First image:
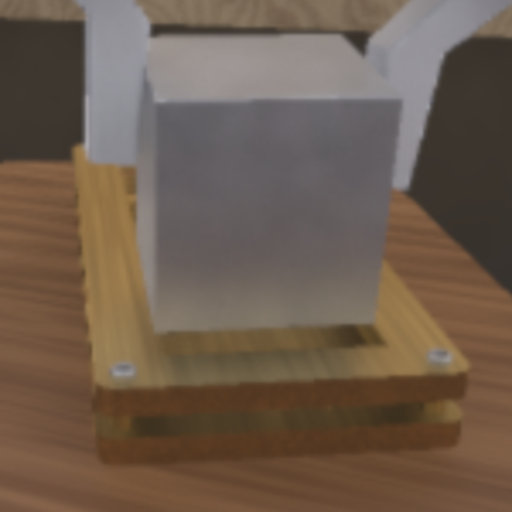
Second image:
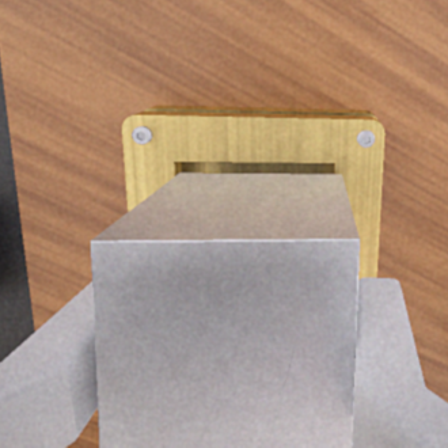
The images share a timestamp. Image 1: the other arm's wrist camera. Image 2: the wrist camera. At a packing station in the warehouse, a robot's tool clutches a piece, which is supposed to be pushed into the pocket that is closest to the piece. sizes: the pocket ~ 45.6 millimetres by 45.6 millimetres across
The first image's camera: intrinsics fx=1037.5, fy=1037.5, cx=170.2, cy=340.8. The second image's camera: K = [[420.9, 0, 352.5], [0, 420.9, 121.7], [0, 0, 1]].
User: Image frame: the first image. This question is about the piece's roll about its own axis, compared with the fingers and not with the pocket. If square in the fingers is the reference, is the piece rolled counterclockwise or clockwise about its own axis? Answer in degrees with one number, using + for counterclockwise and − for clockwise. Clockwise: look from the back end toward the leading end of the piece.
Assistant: +1
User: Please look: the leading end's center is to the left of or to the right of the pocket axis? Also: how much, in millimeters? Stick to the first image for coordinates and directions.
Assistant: 2.4 mm left
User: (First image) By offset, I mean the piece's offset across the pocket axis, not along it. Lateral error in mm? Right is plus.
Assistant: -2.4 mm
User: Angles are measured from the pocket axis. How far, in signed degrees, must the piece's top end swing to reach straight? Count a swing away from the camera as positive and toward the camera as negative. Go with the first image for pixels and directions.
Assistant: +5°
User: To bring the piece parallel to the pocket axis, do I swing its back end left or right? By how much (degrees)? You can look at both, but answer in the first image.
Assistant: 1° left
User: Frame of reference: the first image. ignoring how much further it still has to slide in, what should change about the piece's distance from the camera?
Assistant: make it closer
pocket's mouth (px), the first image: (256, 305)
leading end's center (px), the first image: (246, 278)
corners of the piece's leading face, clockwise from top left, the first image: (136, 239), (322, 233), (374, 324), (154, 333)
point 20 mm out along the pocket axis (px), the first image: (260, 218)
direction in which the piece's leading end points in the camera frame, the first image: [-0.01, 0.86, 0.50]
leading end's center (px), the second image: (261, 250)
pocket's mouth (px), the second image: (256, 235)
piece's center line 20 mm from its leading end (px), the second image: (251, 285)
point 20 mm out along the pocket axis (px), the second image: (246, 272)
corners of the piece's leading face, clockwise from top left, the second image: (179, 173), (341, 174), (337, 321), (182, 325)
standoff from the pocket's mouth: 5.8 mm
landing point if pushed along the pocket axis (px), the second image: (264, 240)
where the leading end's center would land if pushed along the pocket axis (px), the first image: (245, 302)
